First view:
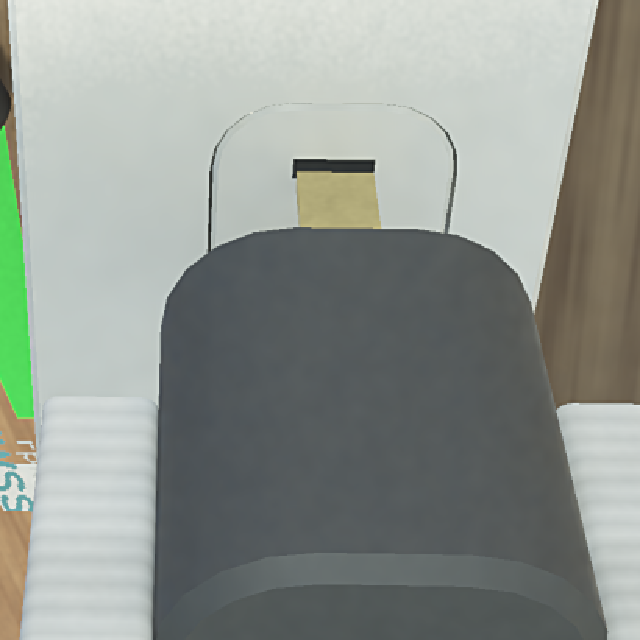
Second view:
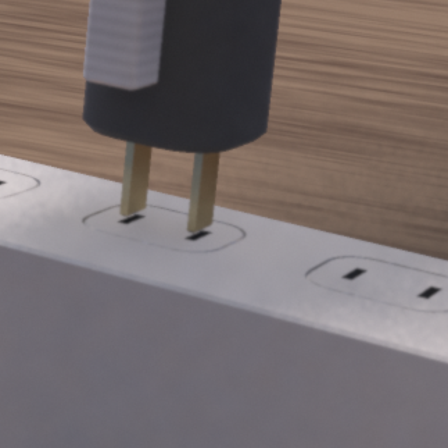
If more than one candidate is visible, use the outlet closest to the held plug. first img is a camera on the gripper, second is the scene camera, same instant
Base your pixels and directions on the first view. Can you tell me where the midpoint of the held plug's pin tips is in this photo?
[328, 238]

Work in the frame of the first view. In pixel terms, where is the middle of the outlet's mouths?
[328, 230]

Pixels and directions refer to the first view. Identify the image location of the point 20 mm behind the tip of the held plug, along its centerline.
[344, 398]

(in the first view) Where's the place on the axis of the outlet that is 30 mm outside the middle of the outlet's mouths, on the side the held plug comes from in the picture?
[352, 482]

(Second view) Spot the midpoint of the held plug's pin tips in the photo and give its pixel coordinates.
[165, 221]

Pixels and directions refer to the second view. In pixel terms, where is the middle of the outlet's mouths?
[164, 227]

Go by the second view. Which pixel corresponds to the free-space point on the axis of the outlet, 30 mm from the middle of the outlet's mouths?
[182, 50]

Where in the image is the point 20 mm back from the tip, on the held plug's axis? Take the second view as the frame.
[177, 103]

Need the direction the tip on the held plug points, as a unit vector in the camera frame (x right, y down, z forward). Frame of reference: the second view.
[-0.11, 0.98, 0.18]

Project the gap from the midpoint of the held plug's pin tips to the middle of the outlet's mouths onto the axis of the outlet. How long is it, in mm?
1 mm

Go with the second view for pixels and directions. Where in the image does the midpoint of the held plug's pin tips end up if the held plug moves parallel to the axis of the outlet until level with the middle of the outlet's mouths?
[165, 227]

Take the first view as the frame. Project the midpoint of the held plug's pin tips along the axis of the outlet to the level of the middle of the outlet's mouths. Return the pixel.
[327, 231]

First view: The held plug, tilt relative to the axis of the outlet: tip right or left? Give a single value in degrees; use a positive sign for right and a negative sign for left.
0

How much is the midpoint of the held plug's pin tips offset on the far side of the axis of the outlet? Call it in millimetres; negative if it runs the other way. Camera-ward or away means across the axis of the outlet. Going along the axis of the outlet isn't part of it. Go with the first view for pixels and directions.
0

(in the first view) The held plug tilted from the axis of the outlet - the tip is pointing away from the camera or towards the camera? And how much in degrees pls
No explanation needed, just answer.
0°

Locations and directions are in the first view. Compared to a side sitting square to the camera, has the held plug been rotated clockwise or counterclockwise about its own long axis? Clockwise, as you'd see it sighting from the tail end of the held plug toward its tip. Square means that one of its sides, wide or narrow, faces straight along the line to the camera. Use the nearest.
Clockwise

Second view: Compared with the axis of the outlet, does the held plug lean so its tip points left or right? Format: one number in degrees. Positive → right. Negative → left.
0
